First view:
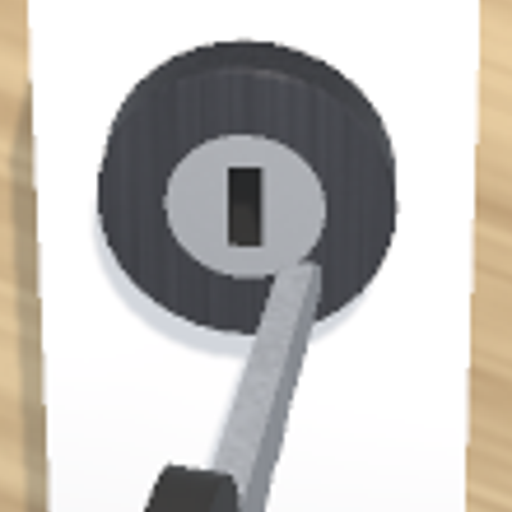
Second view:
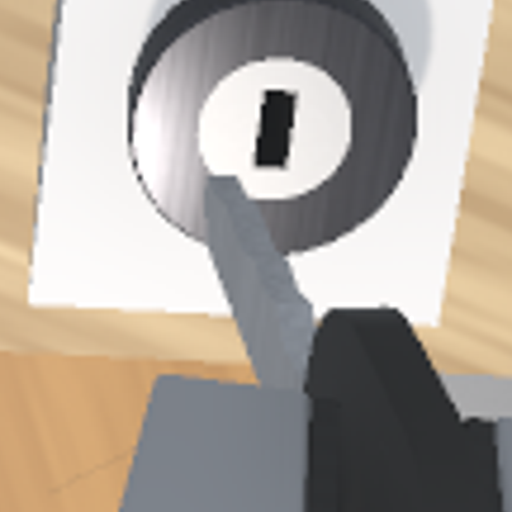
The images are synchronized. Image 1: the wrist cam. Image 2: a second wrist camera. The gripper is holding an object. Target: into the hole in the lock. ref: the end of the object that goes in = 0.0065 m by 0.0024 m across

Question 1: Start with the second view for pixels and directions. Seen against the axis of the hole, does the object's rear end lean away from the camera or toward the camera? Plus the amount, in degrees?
0°
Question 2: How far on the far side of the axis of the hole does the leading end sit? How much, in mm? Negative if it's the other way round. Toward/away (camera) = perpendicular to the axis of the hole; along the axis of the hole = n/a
-1.2
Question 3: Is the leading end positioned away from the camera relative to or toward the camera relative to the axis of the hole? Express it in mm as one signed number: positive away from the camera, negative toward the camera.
-1.2
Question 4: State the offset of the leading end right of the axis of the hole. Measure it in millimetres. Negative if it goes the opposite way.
-4.8
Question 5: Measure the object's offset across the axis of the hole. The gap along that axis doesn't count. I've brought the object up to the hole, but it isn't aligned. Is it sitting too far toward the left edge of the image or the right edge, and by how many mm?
The left edge, 4.8 mm
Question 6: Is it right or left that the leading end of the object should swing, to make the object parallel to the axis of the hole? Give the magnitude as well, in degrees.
right, 9°
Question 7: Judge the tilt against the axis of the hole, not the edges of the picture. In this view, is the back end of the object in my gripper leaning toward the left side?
No
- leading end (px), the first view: (305, 276)
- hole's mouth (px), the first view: (245, 206)
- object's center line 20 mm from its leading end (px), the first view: (249, 458)
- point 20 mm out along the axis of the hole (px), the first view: (227, 358)
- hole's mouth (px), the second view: (275, 129)
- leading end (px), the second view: (220, 187)
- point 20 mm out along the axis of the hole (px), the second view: (297, 270)
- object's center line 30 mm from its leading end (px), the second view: (321, 431)
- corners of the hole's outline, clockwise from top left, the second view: (263, 89), (298, 91), (286, 169), (252, 167)
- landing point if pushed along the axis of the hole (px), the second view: (214, 125)
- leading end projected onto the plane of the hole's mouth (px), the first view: (308, 209)
